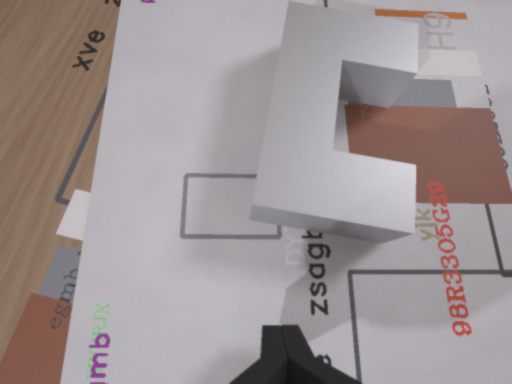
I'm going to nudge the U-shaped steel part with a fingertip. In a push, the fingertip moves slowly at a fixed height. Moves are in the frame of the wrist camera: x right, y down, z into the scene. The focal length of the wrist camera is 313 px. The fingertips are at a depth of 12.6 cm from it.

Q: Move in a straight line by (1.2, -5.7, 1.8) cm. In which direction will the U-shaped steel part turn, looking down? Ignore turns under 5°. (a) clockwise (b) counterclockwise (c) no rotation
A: c
